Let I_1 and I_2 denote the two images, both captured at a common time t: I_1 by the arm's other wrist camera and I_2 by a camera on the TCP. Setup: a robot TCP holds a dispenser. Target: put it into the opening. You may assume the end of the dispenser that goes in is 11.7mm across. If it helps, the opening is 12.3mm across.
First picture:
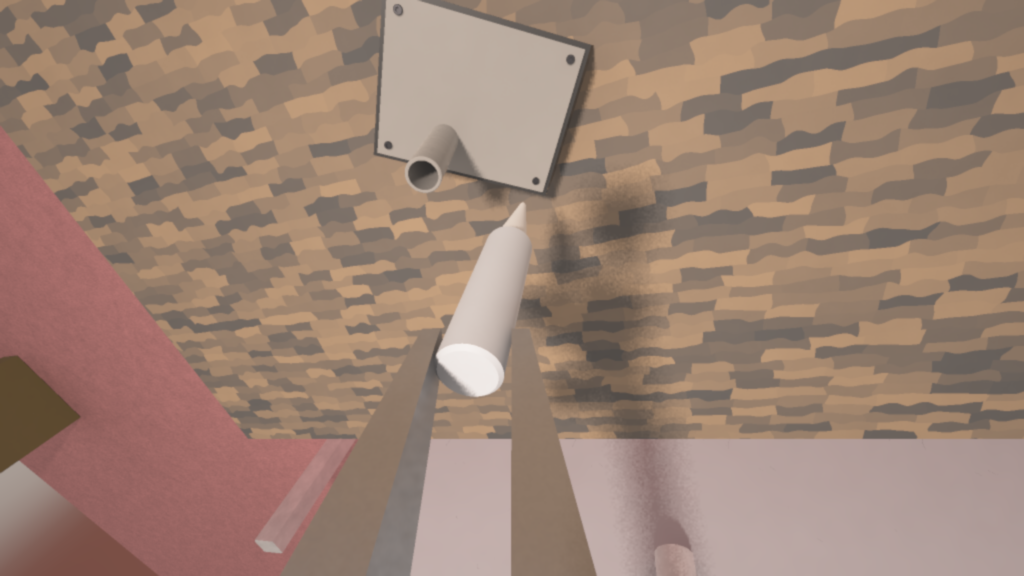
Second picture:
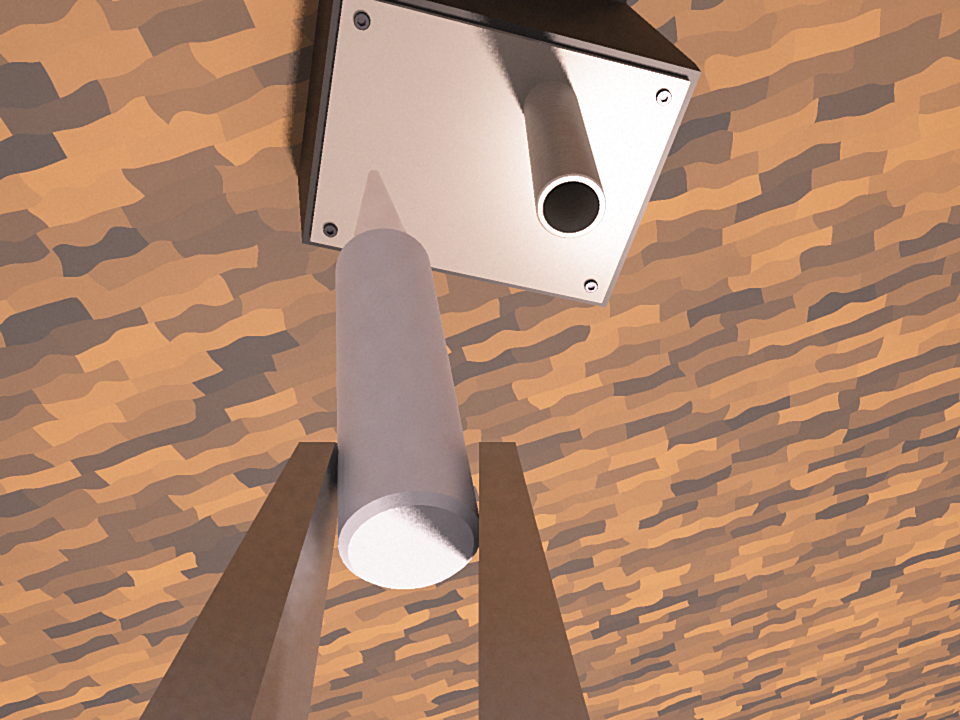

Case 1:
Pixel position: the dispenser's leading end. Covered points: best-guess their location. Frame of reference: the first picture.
(522, 205)
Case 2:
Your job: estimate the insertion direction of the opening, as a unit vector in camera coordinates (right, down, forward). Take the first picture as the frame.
[0.00, -0.56, 0.83]
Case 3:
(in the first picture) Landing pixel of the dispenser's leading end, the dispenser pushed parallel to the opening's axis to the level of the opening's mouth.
(522, 199)
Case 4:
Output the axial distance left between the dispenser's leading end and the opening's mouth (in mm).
6.4 mm
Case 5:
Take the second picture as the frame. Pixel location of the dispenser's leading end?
(373, 175)
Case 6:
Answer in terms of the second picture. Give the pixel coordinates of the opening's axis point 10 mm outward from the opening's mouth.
(575, 229)
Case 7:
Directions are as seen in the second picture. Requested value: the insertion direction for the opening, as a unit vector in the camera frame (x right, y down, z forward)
[0.00, -0.60, 0.80]
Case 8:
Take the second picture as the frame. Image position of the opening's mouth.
(571, 207)
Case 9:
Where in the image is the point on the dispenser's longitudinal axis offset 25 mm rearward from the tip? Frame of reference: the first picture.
(514, 231)
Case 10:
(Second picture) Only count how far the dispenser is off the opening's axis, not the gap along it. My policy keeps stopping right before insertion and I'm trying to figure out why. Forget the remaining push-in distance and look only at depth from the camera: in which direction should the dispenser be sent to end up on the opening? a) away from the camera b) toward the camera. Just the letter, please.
a
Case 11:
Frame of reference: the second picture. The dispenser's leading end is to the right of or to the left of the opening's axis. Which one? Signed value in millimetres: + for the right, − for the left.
-40.5
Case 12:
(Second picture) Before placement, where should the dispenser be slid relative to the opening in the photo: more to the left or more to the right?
It should be slid more to the right.
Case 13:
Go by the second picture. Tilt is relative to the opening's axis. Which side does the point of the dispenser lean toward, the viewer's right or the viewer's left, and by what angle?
The viewer's left, 8°
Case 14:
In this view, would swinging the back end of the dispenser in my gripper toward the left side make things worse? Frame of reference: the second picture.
No
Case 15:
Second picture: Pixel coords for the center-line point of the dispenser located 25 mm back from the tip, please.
(379, 235)
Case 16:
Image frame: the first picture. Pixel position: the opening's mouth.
(423, 175)
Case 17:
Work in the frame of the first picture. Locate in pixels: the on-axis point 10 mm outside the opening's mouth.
(418, 183)
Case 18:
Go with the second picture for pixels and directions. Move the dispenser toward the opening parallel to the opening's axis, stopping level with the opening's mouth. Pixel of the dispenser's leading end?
(377, 162)
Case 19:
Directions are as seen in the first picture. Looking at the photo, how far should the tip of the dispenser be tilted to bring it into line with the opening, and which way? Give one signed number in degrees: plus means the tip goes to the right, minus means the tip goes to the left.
-8°
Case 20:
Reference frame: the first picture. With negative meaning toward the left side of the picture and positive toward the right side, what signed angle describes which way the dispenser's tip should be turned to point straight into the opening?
-8°
